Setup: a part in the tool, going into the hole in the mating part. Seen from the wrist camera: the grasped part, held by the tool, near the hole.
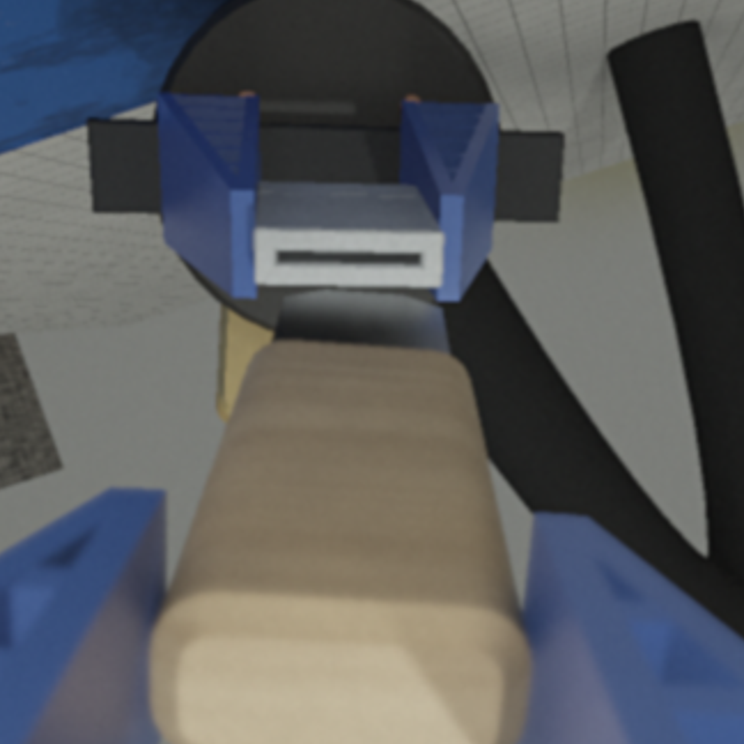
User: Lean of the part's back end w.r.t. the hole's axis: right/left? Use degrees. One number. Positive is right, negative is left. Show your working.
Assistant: Tip at (364, 294)
50 mm back along its center line: (358, 388)
If it were straight, that would be at (389, 398)
The difference has a component of 31.1 px left
At about 9.1 px/mm, that's 31.1 / 9.1 = 3.4 mm
Its back end leans asin(3.4 / 50) = 4° that way, so its tip points right
Answer: -4
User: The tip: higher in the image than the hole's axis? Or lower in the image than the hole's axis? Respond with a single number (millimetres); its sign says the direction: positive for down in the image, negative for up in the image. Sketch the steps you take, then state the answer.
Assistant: Tip at (364, 294), hole at (349, 258)
Gap along the axis ≈ 17.5 mm
Pushed straight in, it lands at (357, 268)
Its miss has a component of 10.1 px down in the image
Scale that way ≈ 6.53 px/mm
Offset = 10.1 / 6.53 = 1.5 mm
Answer: 1.5
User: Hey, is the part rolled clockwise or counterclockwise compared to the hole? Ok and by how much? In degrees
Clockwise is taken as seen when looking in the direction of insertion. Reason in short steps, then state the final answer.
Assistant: Across its tip, its midline runs from (325, 291) to (402, 296)
Matched to the hole, that would run from (325, 292) to (402, 295)
So it's rolled about 2° clockwise
Answer: 2° clockwise
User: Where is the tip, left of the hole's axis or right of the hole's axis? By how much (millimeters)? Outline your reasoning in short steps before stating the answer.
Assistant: Tip at (364, 294), hole at (349, 258)
Gap along the axis ≈ 17.5 mm
Pushed straight in, it lands at (357, 268)
Its miss has a component of 7.6 px right
Scale that way ≈ 6.49 px/mm
Offset = 7.6 / 6.49 = 1.2 mm
Answer: 1.2 mm right
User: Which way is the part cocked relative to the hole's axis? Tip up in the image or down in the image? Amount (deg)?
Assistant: 1° down
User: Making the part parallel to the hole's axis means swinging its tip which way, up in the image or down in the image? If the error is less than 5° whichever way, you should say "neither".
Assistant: neither
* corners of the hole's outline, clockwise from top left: (276, 250), (422, 253), (421, 265), (276, 263)
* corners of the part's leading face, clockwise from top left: (325, 289), (402, 295), (402, 298), (325, 293)
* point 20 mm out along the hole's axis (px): (356, 287)
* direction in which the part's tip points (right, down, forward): [-0.04, -0.41, 0.91]
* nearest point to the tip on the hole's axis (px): (355, 283)
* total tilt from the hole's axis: 4°
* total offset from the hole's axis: 1.9 mm
